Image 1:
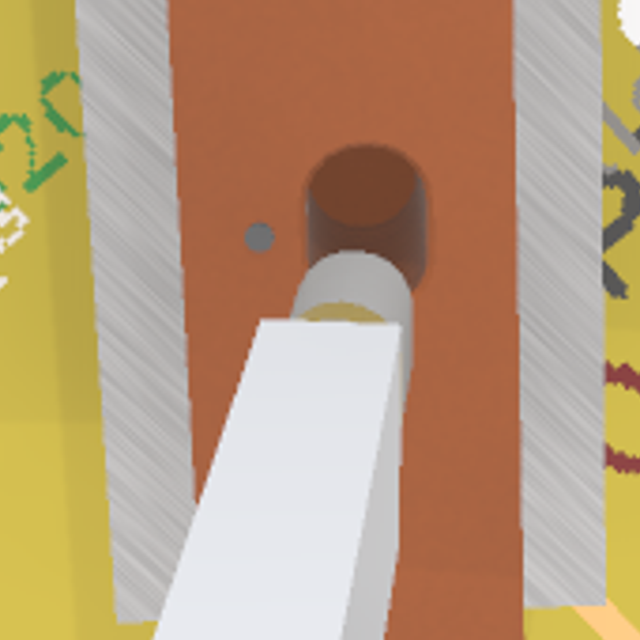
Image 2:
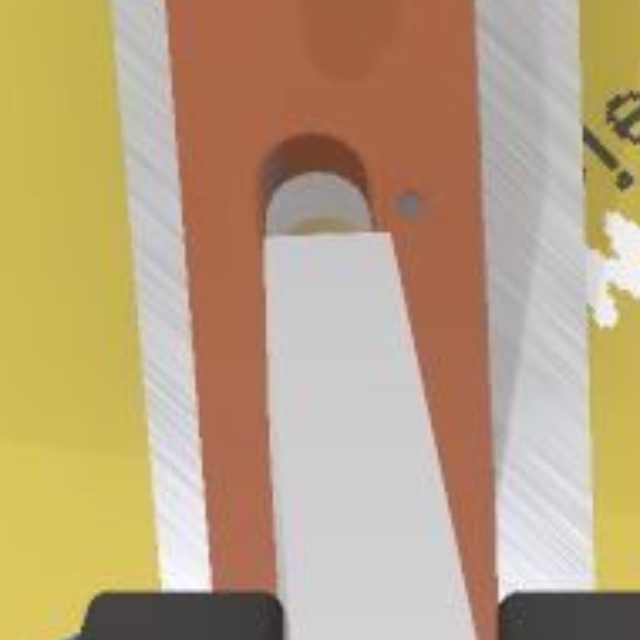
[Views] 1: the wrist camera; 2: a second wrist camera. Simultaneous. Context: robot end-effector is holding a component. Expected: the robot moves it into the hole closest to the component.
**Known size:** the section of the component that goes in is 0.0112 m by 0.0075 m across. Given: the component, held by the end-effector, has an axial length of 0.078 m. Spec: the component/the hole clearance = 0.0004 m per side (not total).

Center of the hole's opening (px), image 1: (367, 232)
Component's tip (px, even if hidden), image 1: (358, 316)
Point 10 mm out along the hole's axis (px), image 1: (370, 283)
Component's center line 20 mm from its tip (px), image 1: (328, 444)
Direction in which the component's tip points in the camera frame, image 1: [0.11, -0.27, 0.96]
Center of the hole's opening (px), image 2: (314, 209)
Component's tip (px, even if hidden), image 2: (316, 230)
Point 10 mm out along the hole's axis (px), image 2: (305, 258)
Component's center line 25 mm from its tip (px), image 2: (334, 376)
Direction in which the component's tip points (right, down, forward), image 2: [-0.11, -0.27, 0.96]
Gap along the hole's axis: 10 mm
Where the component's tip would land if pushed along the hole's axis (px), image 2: (324, 182)
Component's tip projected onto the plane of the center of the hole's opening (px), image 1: (355, 262)
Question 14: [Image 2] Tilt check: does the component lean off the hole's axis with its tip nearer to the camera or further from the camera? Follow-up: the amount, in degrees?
1° further
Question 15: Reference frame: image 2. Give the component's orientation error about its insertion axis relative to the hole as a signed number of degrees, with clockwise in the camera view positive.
2°
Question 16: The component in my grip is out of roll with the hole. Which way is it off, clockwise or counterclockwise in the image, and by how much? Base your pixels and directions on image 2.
Clockwise, by 2°.
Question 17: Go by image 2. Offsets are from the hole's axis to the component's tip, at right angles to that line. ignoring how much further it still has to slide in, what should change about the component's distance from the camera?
make it farther
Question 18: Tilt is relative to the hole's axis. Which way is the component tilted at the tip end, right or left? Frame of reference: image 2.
Left
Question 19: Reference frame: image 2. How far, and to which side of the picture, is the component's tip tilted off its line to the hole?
6° to the left
